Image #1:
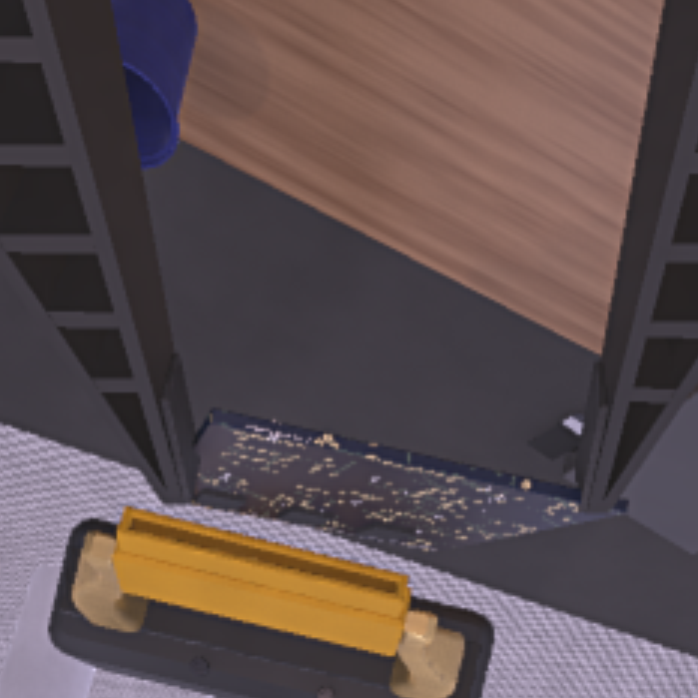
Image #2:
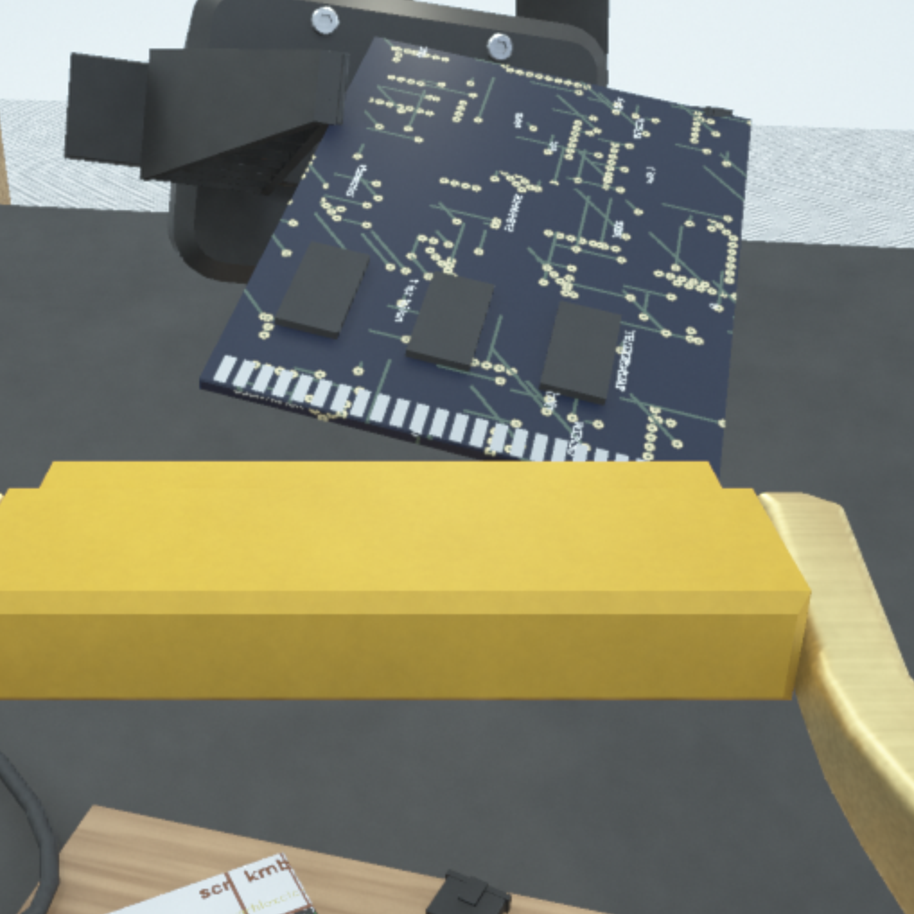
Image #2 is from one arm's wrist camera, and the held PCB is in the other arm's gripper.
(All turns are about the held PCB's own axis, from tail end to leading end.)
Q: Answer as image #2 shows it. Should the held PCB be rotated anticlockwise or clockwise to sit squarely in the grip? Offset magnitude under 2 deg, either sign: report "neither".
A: Clockwise
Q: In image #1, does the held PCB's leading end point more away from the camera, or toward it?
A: Away
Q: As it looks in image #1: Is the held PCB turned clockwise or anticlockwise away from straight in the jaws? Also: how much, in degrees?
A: 7 deg clockwise
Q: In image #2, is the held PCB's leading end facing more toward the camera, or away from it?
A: Toward
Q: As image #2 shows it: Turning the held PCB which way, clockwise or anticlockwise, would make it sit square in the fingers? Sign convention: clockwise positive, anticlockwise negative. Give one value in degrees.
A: 7
